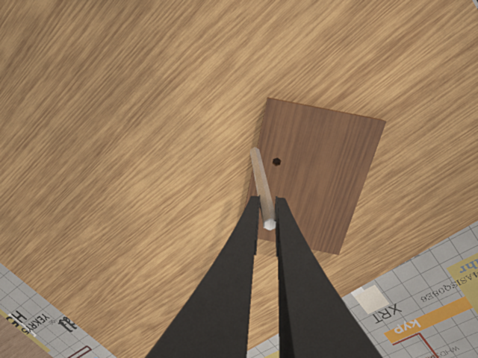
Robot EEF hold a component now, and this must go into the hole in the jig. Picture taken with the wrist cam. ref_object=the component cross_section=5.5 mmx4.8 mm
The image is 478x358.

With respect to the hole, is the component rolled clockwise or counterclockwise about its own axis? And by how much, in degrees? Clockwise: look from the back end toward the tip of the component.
Counterclockwise, 8.5°

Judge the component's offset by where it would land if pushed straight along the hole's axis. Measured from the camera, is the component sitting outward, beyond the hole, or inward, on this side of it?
Inward

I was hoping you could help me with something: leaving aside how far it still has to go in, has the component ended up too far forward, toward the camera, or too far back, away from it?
forward

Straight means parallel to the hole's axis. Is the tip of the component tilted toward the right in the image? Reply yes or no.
no

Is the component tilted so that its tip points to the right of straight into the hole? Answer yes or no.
no

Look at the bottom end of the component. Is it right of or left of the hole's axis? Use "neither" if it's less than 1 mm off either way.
Left

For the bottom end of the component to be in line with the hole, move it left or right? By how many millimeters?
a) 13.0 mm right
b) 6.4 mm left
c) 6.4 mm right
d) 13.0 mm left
a

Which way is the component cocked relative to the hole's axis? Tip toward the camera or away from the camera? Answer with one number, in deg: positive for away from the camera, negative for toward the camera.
-7.5

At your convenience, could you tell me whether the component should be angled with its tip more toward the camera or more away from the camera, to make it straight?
Away
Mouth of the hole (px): (276, 162)
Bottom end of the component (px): (254, 151)
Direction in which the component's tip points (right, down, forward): [-0.03, -0.46, 0.89]
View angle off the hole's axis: 17.0°
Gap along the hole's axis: 13.6 mm
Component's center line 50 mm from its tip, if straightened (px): (250, 182)
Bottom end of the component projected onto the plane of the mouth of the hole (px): (255, 145)
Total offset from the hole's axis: 16.6 mm
